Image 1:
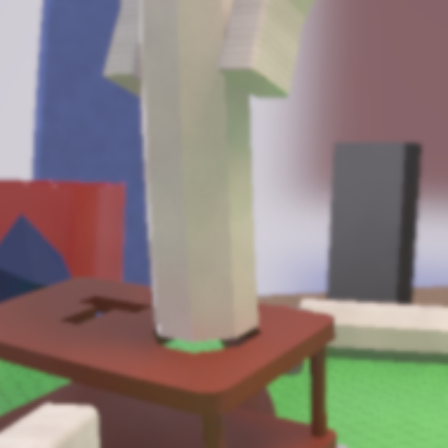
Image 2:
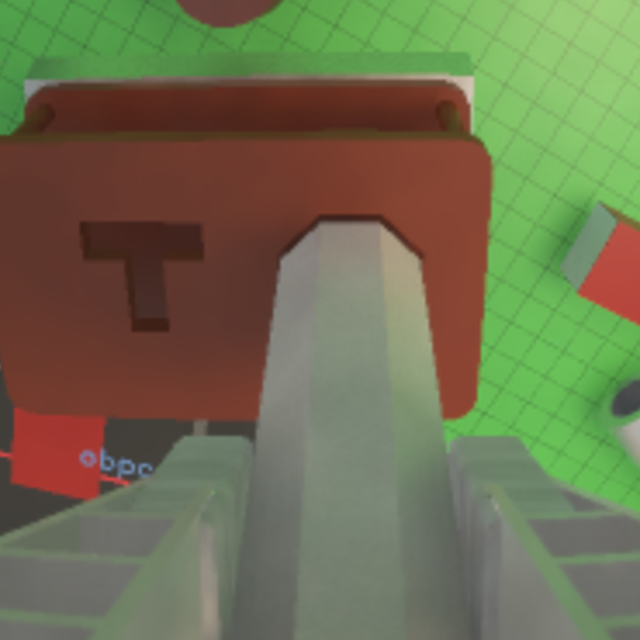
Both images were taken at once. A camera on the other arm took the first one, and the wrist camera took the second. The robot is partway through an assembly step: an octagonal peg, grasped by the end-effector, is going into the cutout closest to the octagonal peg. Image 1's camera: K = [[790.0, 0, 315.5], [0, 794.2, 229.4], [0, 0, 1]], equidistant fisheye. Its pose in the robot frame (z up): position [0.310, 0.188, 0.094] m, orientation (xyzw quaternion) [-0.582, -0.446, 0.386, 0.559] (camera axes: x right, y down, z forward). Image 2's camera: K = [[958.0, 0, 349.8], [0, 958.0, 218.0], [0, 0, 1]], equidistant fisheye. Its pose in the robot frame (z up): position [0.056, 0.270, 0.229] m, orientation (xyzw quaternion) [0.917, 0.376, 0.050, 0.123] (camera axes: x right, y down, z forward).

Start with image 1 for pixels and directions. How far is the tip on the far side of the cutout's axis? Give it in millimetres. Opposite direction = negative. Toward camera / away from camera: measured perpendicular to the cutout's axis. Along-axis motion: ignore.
0.0

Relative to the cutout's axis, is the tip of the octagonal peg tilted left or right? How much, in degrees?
0°
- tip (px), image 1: (205, 324)
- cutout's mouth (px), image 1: (206, 332)
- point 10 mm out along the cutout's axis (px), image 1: (204, 297)
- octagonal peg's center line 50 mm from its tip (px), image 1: (196, 140)
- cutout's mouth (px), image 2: (350, 279)
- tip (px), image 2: (350, 285)
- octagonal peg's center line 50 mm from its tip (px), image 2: (350, 437)
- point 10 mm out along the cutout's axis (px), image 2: (350, 303)
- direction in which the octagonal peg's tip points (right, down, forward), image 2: [0.00, -0.40, 0.92]
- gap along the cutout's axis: 2.3 mm
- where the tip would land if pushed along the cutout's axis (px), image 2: (350, 279)
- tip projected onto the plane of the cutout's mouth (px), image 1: (206, 332)
